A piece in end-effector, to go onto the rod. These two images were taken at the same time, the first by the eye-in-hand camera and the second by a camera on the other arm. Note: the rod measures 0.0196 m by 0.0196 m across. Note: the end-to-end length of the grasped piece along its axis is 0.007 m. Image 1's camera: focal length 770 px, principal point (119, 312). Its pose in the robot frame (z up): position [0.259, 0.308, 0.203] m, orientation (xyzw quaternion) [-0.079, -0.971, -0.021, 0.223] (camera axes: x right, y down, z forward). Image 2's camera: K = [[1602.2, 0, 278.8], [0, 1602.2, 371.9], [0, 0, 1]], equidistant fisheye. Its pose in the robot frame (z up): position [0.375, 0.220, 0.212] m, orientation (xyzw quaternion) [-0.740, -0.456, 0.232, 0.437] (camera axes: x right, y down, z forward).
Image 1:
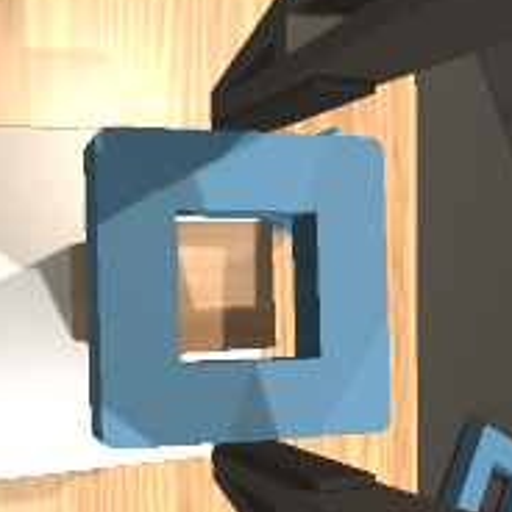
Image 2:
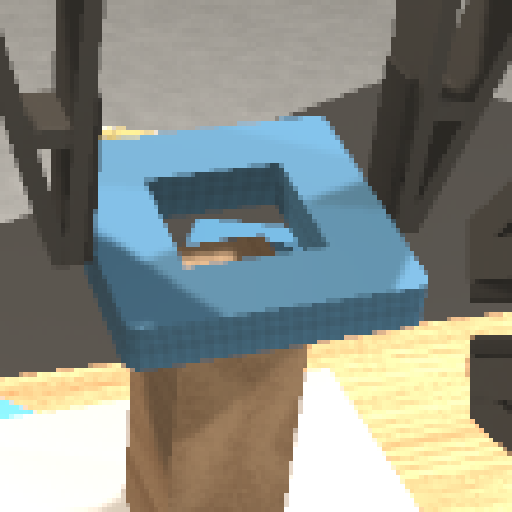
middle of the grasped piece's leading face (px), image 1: (229, 288)
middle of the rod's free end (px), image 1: (216, 286)
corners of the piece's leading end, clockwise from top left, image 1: (82, 138), (354, 149), (362, 425), (90, 443)
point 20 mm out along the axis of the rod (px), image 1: (285, 283)
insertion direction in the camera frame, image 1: [-0.31, -0.01, 0.95]
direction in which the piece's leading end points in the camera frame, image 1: [-0.25, 0.02, 0.97]
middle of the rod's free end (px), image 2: (225, 280)
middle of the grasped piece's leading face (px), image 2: (230, 254)
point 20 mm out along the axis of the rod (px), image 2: (238, 159)
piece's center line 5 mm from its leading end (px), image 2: (233, 226)
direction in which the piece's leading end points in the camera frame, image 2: [-0.09, 0.74, 0.67]
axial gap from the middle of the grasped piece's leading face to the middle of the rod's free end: 4 mm
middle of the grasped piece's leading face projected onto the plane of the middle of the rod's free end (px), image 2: (227, 279)
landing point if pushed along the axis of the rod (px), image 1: (216, 289)
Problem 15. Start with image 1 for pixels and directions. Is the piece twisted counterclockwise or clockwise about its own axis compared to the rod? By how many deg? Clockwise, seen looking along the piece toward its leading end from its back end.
clockwise, 2°
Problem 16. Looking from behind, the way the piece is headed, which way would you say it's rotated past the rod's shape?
Clockwise.
